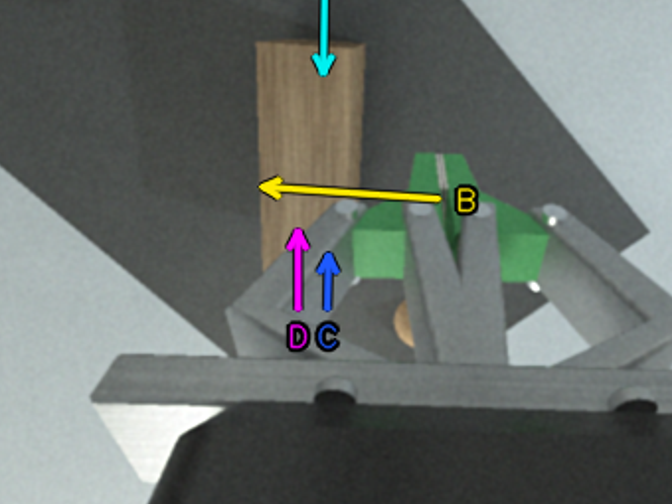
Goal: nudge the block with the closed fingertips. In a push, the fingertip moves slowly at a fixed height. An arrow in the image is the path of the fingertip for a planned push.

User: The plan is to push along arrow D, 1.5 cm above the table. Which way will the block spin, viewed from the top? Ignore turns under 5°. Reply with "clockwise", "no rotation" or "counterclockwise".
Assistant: no rotation
